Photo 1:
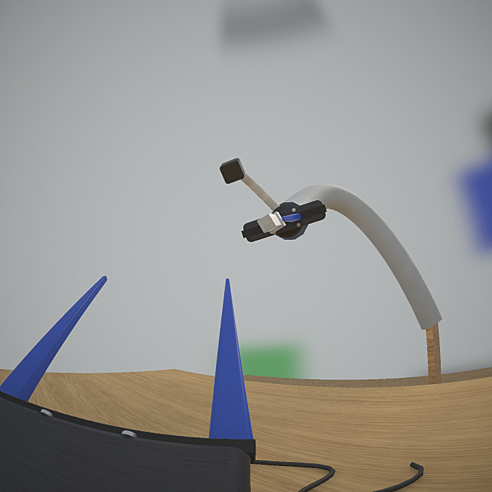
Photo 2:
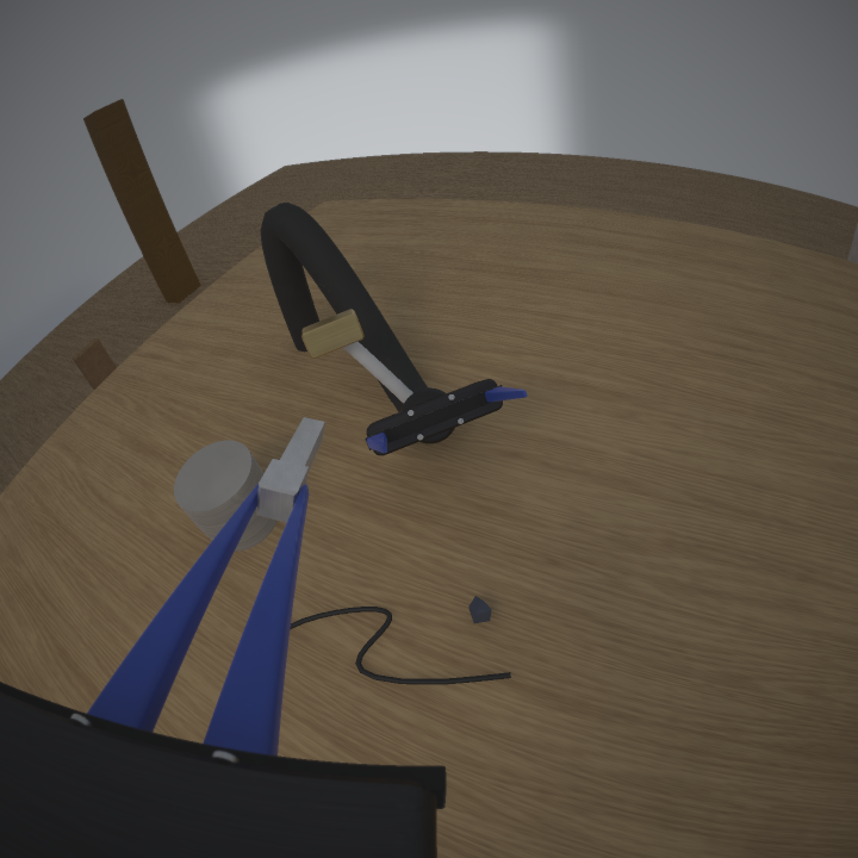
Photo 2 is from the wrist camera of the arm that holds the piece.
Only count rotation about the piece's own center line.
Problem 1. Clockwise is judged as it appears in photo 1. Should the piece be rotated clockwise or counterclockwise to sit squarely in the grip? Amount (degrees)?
clockwise, 14°
